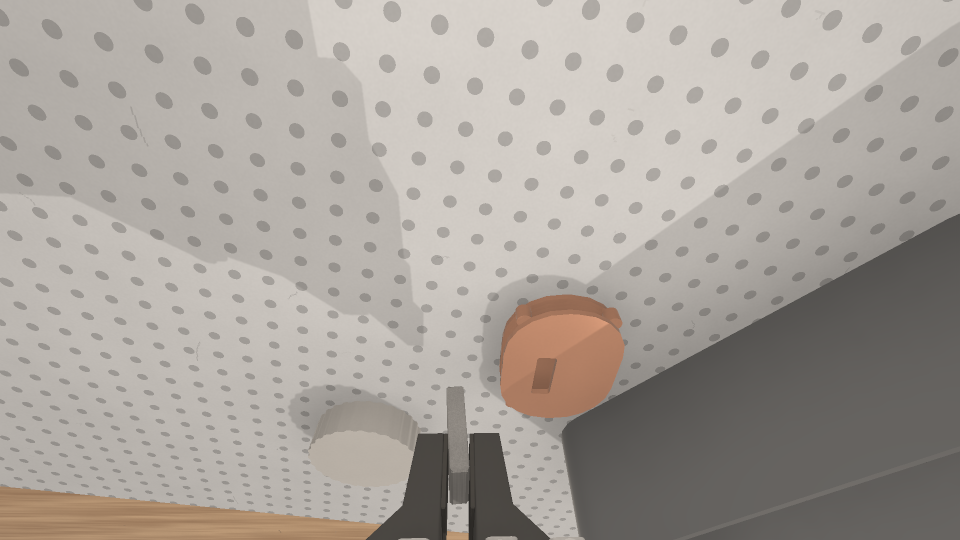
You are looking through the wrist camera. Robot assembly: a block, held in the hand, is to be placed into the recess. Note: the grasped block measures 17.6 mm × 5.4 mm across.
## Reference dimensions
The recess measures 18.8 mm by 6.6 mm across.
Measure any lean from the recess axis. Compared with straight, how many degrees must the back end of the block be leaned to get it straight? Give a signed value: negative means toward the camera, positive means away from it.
+3°
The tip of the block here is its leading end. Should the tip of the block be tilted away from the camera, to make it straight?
No
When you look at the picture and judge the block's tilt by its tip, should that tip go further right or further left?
The tip should go further right.
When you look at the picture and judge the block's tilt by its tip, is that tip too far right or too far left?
The tip is too far left.
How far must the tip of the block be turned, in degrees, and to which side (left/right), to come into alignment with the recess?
6 degrees, right
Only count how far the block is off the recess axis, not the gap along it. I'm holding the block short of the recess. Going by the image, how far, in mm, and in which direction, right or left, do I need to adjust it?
30.0 mm, right
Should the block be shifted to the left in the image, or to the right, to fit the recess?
It should be shifted to the right.
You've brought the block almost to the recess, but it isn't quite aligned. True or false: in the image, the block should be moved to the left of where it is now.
False
